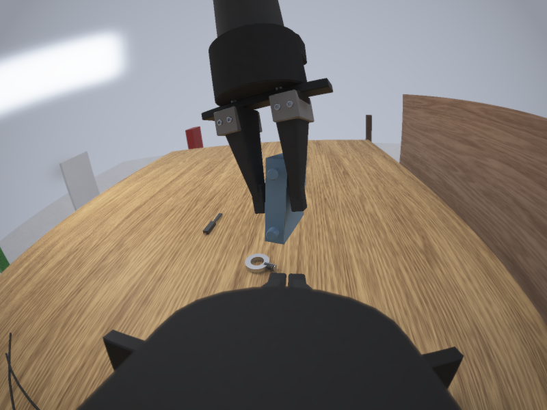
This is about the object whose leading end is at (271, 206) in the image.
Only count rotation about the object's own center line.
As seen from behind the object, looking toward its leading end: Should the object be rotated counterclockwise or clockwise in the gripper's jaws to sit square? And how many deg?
clockwise, 12 degrees
